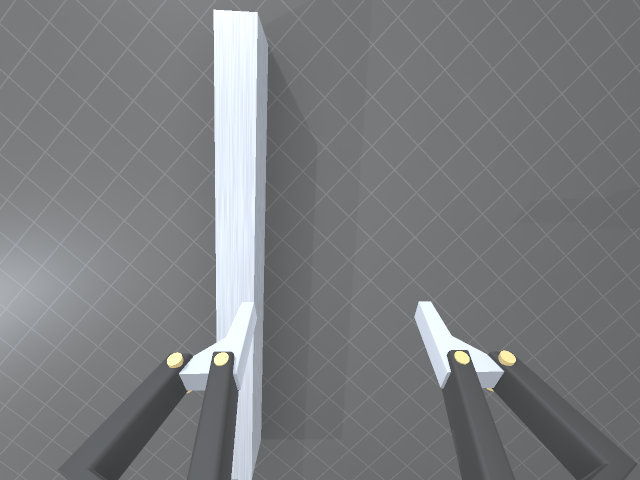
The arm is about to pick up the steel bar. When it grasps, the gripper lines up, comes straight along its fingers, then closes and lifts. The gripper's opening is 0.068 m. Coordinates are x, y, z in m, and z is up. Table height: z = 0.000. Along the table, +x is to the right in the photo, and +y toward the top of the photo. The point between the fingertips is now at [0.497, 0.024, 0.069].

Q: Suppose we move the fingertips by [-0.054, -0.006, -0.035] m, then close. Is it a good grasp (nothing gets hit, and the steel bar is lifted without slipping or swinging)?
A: No

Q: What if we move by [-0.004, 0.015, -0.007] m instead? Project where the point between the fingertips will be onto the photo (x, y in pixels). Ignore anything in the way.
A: [326, 271]

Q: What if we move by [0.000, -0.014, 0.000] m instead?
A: [335, 341]

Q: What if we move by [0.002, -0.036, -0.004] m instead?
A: [339, 382]

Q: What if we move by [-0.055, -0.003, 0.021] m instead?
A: [181, 344]
